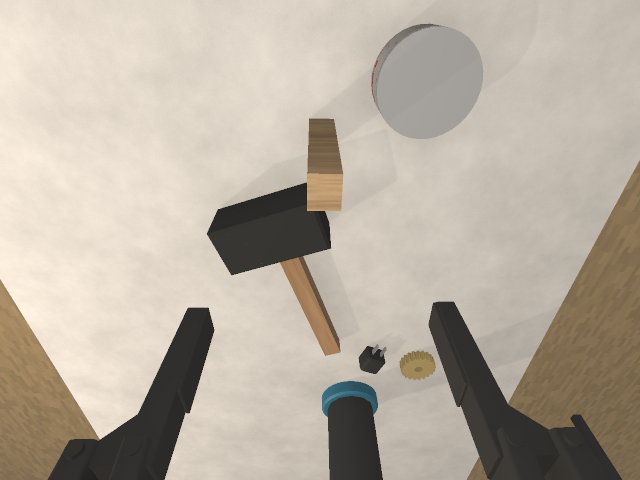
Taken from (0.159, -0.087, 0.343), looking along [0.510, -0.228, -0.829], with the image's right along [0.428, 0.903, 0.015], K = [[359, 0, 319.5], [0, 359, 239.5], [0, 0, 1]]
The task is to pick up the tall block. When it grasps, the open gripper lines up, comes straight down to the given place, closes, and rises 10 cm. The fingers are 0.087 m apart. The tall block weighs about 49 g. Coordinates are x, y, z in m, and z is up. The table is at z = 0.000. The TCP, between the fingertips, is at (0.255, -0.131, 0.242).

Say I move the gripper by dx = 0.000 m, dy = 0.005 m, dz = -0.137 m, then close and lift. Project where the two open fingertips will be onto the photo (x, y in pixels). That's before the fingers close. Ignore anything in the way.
(263, 174) and (385, 171)

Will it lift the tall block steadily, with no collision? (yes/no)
yes

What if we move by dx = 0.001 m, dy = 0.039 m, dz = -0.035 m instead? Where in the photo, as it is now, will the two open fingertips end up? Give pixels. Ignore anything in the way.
(303, 236) and (494, 232)

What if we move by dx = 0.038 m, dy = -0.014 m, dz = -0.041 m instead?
(247, 315) and (404, 311)

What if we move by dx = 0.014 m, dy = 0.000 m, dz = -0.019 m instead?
(239, 308) and (427, 303)

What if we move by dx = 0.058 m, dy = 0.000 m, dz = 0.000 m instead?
(281, 395) and (463, 390)
